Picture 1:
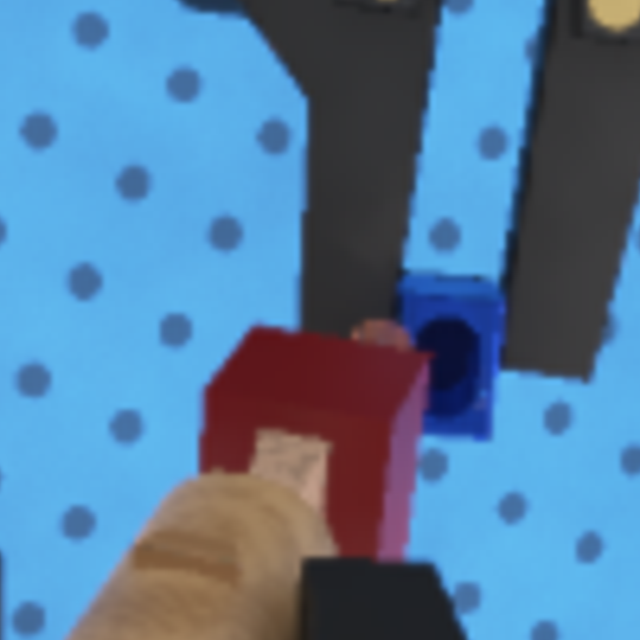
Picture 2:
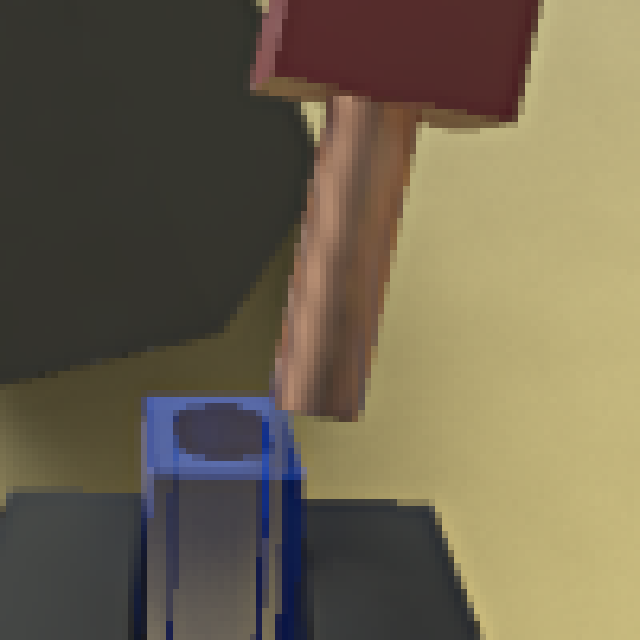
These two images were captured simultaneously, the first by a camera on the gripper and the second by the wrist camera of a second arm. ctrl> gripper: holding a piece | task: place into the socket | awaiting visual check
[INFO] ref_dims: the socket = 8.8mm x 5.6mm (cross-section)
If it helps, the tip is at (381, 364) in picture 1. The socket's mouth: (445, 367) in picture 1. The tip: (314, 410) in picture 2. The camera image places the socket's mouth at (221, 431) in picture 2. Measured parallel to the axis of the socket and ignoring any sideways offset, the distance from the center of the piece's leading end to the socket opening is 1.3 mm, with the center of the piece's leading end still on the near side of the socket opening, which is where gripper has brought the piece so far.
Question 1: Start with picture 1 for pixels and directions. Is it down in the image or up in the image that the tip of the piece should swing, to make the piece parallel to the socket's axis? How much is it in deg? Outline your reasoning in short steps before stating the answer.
Tip at (381, 364)
30 mm back along its center line: (290, 517)
If it were straight, that would be at (375, 416)
The difference has a component of 106.4 px down in the image
At about 14.01 px/mm, that's 106.4 / 14.01 = 7.6 mm
Its rear end leans asin(7.6 / 30) = 15° that way, so its tip points up in the image
Answer: 15° down
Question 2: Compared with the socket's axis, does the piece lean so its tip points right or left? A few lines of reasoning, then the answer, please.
Tip at (381, 364)
30 mm back along its center line: (290, 517)
If it were straight, that would be at (375, 416)
The difference has a component of 84.6 px left
At about 14.23 px/mm, that's 84.6 / 14.23 = 5.9 mm
Its rear end leans asin(5.9 / 30) = 11° that way, so its tip points right
Answer: right
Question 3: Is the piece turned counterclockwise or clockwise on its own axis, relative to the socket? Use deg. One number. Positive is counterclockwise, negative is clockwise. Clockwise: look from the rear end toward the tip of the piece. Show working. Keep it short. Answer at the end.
Across its tip, its midline runs from (352, 359) to (410, 369)
Matched to the socket, that would run from (351, 360) to (410, 368)
So it's rolled about 2° clockwise
Answer: -2
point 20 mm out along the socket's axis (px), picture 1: (450, 400)
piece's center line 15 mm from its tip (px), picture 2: (363, 159)
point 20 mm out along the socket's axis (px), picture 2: (232, 98)
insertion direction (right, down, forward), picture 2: [-0.03, 0.93, 0.36]
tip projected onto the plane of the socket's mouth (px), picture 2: (312, 431)
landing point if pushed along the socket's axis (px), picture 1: (381, 362)
